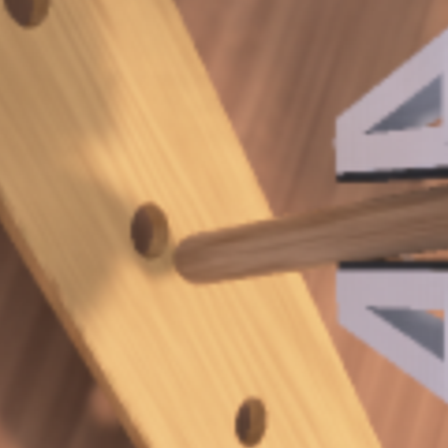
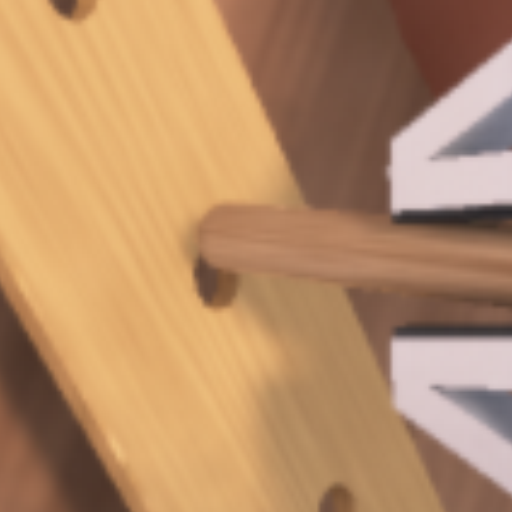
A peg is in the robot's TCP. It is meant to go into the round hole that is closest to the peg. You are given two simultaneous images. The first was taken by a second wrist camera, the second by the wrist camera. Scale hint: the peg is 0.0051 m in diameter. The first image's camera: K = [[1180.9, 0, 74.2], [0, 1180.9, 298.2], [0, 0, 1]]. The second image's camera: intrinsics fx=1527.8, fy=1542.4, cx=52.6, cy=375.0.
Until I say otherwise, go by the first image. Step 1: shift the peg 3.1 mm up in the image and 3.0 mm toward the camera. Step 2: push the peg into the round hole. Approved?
No. Swing the peg's tail end 7 degrees down in the image, pivoting on its tip. Then make that move, and slide it straight in.
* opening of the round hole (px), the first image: (150, 231)
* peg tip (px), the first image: (180, 262)
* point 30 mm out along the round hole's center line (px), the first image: (432, 224)
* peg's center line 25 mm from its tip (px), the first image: (405, 224)
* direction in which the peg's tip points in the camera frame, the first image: [-0.67, 0.10, 0.73]
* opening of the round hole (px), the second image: (217, 274)
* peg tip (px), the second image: (204, 233)
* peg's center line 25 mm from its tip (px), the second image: (500, 266)
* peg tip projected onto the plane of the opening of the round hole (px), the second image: (192, 233)
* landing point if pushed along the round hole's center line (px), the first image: (171, 262)
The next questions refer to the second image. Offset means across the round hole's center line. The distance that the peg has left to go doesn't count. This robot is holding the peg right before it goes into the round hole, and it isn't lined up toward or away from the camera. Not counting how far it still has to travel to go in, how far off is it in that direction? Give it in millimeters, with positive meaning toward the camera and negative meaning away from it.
+2.8 mm
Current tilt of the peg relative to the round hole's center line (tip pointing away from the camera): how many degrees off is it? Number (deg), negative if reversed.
0
